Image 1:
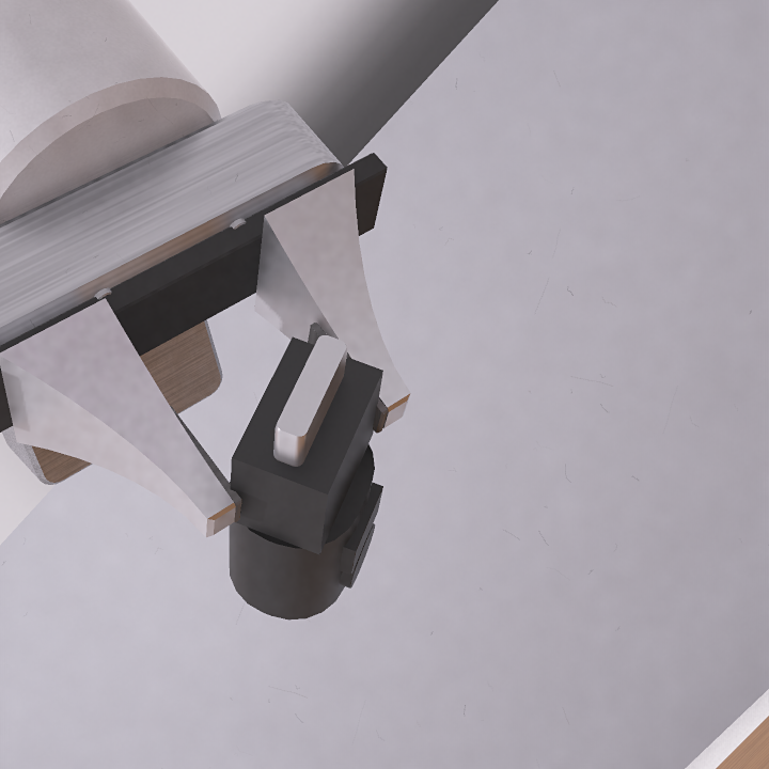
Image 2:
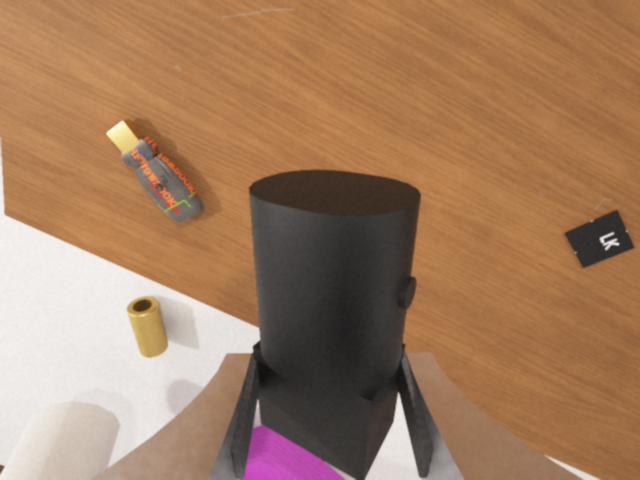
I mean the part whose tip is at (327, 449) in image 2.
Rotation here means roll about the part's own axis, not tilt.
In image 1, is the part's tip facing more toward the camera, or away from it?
toward

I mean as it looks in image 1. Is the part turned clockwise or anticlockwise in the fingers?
anticlockwise

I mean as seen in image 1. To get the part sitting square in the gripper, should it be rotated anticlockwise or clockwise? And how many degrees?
32 deg clockwise

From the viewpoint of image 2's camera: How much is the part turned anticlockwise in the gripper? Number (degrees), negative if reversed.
-32

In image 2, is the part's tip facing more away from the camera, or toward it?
away
